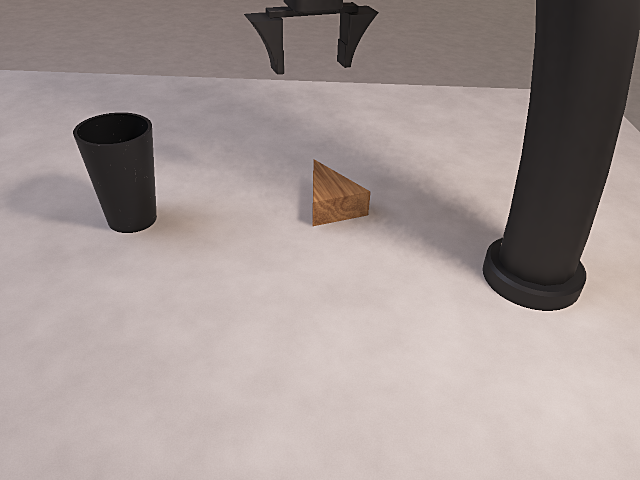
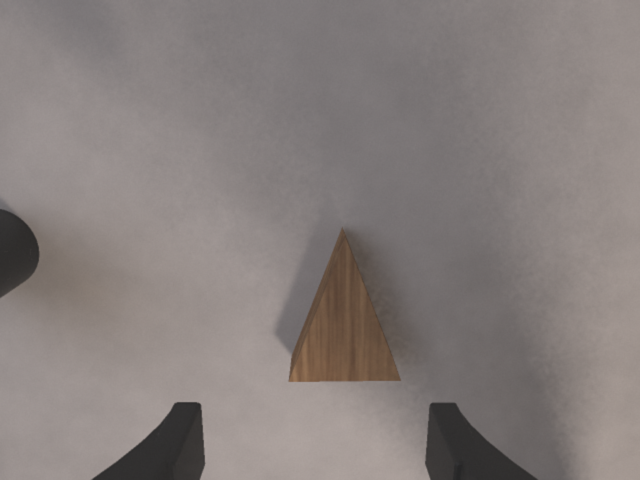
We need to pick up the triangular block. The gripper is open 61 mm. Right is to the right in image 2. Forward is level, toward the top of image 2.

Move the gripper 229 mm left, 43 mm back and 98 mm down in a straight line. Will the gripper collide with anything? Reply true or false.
true
